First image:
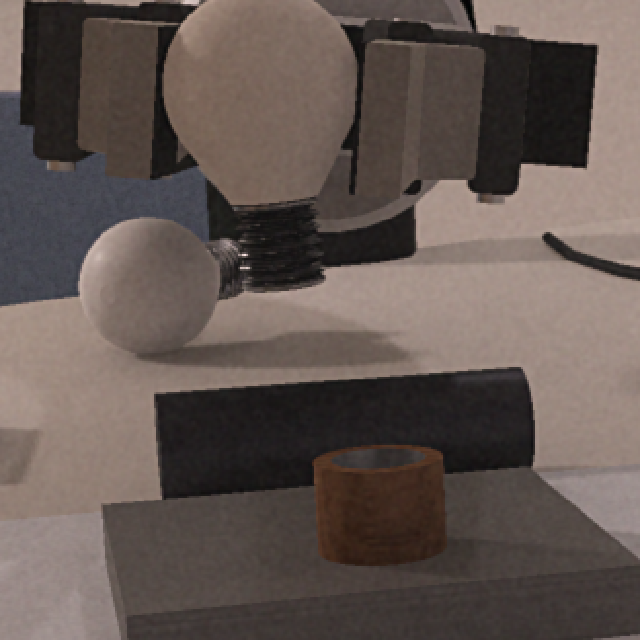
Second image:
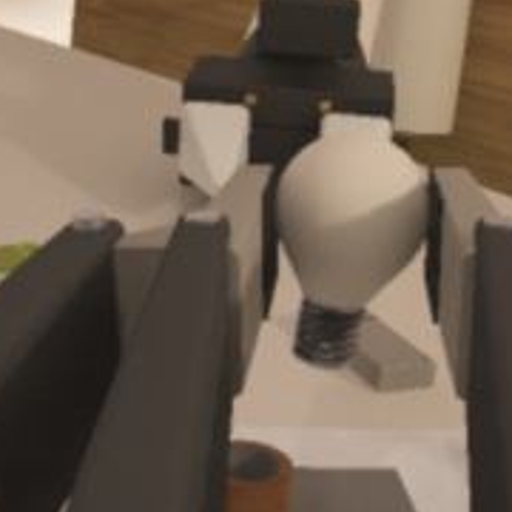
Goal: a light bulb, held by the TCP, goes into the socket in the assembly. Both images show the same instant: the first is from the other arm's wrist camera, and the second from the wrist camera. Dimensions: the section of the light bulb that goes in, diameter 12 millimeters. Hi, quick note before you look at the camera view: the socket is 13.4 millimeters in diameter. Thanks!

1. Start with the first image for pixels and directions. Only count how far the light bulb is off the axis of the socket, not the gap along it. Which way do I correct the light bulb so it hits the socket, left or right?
right
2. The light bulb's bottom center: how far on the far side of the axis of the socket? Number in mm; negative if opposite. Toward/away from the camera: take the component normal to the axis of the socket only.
1.7
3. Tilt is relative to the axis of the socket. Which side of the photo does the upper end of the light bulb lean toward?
The left.
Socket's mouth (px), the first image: (378, 458)
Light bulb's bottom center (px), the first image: (284, 285)
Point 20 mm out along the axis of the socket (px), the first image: (371, 316)
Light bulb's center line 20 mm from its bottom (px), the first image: (267, 140)
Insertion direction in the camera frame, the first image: [0.04, 0.98, 0.17]
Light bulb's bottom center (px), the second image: (322, 356)
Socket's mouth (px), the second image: (246, 462)
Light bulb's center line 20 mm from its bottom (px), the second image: (343, 252)
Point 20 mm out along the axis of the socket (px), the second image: (256, 368)
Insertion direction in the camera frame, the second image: [-0.14, 0.95, 0.29]
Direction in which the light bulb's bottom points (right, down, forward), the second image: [-0.20, 0.94, 0.29]
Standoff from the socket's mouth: 24.6 mm
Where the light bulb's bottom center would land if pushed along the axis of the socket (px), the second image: (307, 473)
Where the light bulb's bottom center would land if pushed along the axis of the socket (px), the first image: (294, 460)
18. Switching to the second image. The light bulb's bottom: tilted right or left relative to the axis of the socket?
Left
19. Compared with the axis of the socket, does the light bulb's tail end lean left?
No
